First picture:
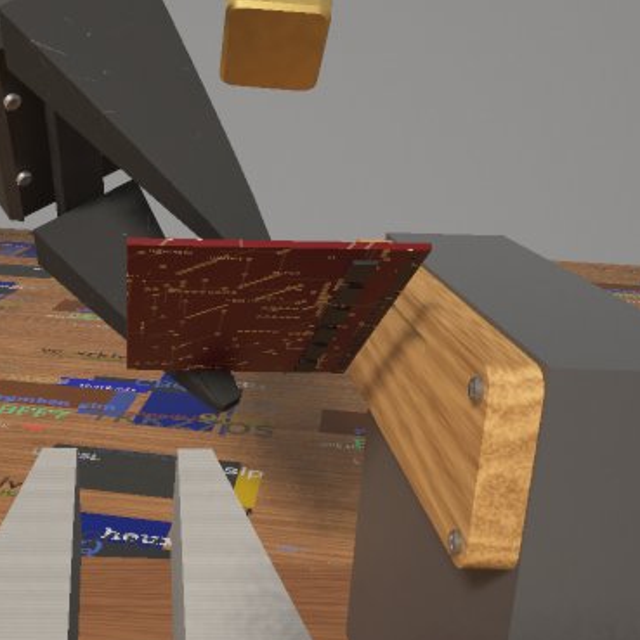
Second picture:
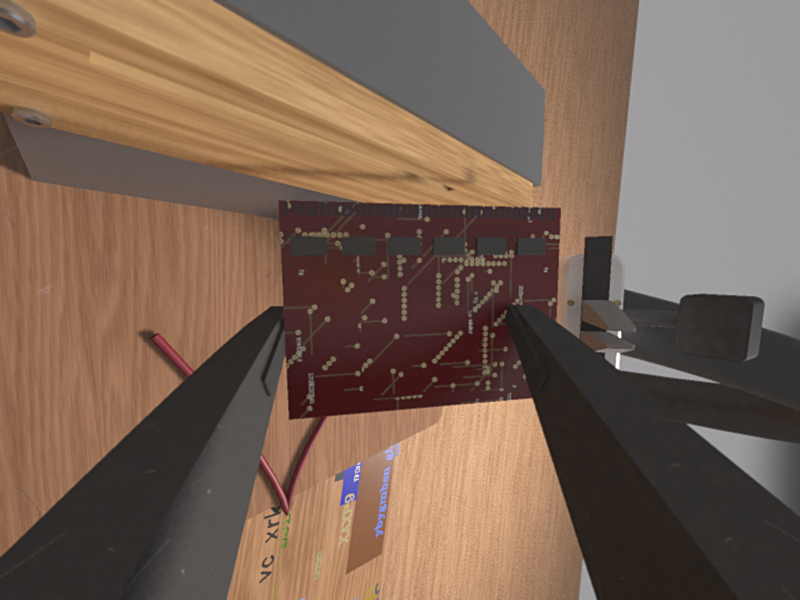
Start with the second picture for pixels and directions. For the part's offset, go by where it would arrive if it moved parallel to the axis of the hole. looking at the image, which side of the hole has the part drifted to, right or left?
right
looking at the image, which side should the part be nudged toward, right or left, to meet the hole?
left
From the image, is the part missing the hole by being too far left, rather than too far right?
No
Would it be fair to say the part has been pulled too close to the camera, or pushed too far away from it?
pushed
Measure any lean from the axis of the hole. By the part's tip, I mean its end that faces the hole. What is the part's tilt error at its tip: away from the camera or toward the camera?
The tip is off by 2° toward the camera.
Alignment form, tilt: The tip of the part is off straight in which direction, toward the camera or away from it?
The tip is off straight by 2° toward the camera.
